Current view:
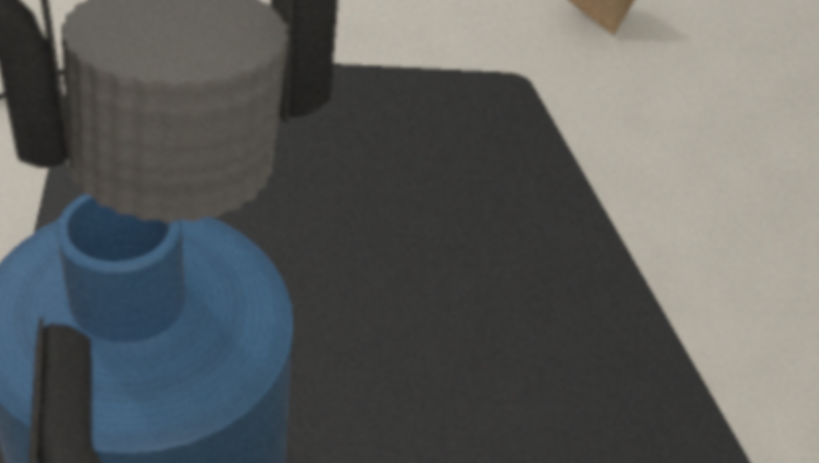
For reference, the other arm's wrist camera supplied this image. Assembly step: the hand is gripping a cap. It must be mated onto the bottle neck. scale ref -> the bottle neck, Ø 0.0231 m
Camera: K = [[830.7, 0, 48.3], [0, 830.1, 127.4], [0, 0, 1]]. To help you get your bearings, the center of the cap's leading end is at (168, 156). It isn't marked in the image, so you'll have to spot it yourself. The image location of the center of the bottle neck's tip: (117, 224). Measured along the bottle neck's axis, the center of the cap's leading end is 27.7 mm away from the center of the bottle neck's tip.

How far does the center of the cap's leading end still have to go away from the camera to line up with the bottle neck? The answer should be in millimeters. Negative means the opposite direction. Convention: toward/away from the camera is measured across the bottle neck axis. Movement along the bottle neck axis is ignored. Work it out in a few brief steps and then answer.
Leading end at (168, 156), bottle neck at (117, 224)
Gap along the axis ≈ 27.7 mm
Pushed straight on, it lands at (176, 285)
Its miss has a component of 65.7 px closer to the camera
Scale that way ≈ 4.08 px/mm
Offset = 65.7 / 4.08 = 16.1 mm
=> +16.1
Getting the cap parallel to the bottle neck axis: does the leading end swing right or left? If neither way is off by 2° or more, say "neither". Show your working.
Leading end at (168, 156)
20 mm back along its center line: (172, 35)
If it were straight, that would be at (160, 39)
The difference has a component of 12.2 px right
At about 7.55 px/mm, that's 12.2 / 7.55 = 1.6 mm
Its rear end leans asin(1.6 / 20) = 5° that way, so its leading end points left
=> Right
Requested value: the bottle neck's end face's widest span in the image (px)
121 px
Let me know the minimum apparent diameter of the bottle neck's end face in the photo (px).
82 px
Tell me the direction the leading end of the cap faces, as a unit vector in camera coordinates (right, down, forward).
[0.05, 0.83, 0.56]
